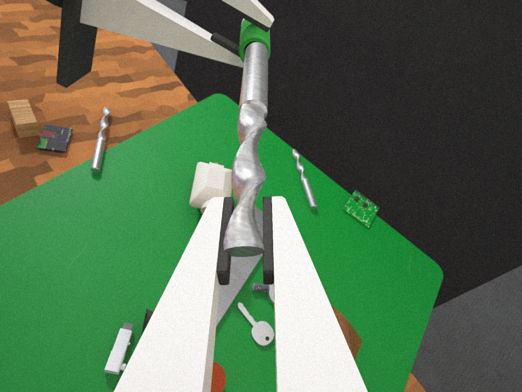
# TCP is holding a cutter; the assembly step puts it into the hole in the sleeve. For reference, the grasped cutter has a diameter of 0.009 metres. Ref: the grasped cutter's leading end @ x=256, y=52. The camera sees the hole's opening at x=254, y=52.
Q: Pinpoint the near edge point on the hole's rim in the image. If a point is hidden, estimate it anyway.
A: x=254, y=41
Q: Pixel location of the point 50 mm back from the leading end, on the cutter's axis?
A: x=251, y=127
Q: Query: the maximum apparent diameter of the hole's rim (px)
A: 22 px
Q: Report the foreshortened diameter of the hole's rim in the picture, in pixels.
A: 22 px
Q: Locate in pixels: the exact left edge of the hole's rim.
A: x=243, y=52
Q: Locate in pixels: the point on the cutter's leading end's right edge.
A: x=265, y=53
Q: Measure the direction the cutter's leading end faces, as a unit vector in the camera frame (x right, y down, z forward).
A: [0.02, -0.72, 0.69]
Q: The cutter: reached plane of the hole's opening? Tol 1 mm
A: No
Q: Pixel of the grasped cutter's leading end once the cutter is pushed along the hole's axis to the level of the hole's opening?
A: x=257, y=41
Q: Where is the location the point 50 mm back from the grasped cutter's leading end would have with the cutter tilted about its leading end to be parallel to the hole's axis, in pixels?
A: x=255, y=127
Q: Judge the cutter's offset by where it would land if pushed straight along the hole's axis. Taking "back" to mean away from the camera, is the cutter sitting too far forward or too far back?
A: too far forward
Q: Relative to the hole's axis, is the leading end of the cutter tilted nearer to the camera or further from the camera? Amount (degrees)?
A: 0°
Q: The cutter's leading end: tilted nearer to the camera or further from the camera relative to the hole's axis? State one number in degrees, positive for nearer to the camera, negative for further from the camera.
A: 0
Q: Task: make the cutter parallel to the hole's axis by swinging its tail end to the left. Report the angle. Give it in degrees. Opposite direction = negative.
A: -1
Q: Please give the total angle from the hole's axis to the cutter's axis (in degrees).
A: 1°
